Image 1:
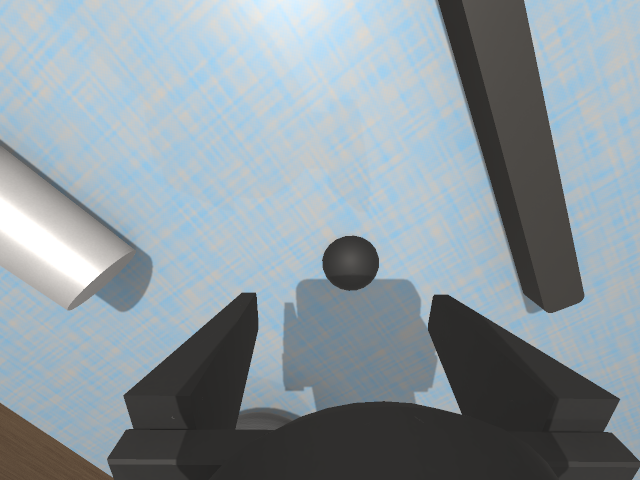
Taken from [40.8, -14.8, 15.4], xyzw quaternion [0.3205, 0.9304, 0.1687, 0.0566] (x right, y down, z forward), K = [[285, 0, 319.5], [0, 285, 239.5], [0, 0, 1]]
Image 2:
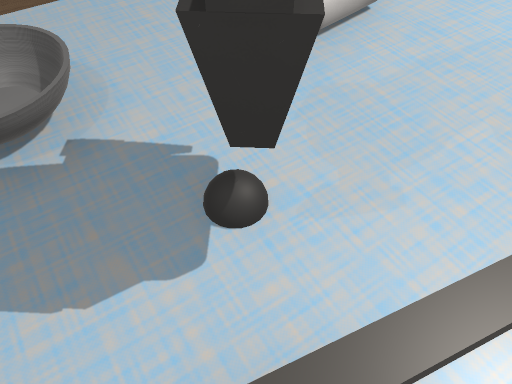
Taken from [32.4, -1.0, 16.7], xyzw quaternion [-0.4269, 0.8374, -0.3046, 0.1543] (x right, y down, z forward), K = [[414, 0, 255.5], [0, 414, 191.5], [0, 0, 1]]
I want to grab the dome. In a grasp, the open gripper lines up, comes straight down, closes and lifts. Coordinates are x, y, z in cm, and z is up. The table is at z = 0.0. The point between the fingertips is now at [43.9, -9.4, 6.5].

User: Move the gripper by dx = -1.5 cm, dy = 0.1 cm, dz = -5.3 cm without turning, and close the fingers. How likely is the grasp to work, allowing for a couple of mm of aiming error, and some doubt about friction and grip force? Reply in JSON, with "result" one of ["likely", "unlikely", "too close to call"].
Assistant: {"result": "unlikely"}
